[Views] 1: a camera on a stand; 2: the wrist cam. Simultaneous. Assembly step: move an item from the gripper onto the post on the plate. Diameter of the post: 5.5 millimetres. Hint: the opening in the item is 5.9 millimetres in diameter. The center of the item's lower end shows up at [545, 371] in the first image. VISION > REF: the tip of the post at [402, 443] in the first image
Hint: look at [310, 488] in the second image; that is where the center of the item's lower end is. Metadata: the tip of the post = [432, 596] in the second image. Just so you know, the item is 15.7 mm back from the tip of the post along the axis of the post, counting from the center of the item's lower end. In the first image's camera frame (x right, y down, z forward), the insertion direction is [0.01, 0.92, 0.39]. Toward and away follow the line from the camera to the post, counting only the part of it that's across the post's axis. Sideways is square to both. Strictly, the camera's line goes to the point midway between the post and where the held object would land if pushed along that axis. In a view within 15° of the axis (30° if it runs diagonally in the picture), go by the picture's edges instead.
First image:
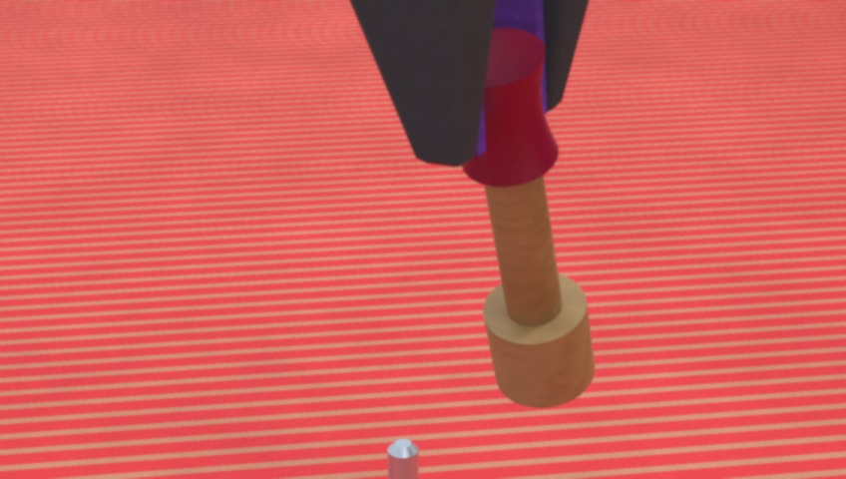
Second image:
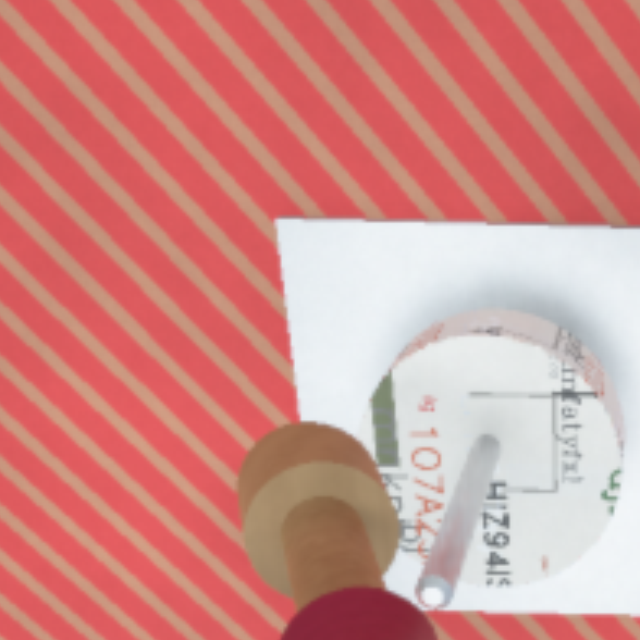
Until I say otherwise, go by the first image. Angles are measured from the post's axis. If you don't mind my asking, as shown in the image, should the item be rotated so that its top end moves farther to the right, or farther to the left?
Its top end should move 9° farther to the right.

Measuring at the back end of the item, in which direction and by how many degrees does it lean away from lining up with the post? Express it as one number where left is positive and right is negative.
+9°
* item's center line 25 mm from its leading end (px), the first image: [527, 263]
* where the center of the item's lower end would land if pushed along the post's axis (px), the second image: [339, 445]

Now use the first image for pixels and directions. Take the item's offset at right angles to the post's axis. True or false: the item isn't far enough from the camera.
True

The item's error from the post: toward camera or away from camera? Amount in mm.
Toward camera, 1.8 mm.
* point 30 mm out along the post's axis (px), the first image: [400, 289]
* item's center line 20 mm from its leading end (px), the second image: [327, 550]
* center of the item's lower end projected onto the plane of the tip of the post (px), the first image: [542, 450]

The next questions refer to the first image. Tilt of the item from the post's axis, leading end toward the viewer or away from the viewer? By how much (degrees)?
away, 17 deg

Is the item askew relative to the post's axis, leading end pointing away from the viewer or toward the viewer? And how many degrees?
away, 17 deg
